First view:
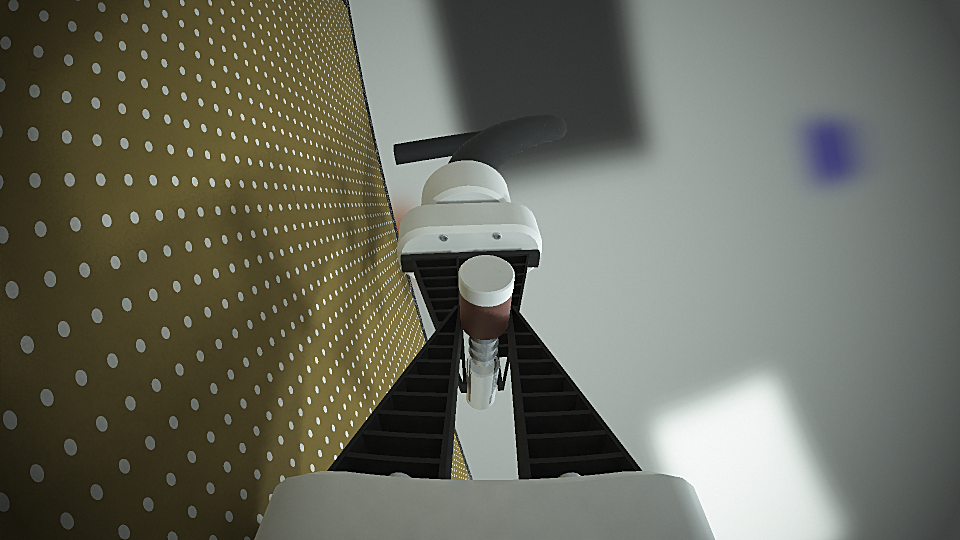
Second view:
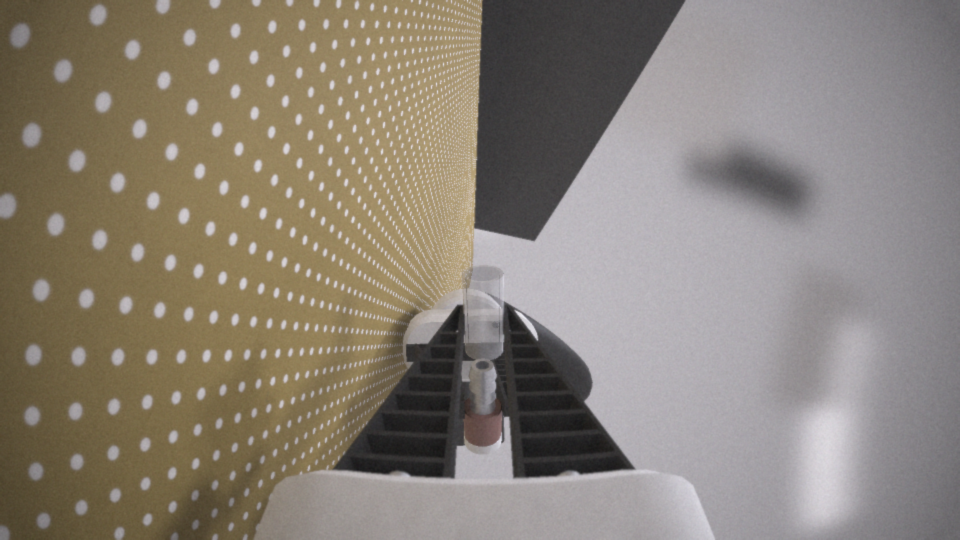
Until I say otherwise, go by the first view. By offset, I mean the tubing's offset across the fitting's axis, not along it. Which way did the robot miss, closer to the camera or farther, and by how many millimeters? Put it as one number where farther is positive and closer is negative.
+4 mm
